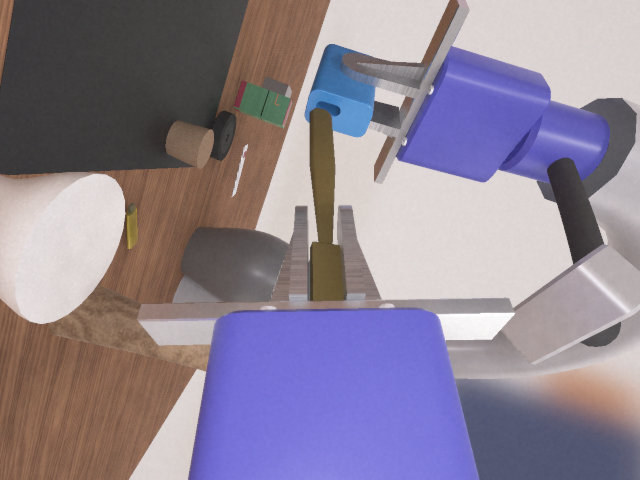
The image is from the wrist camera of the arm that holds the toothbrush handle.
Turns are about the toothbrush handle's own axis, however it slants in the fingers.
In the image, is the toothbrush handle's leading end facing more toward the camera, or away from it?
Away
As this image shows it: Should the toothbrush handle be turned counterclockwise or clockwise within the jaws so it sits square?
Counterclockwise
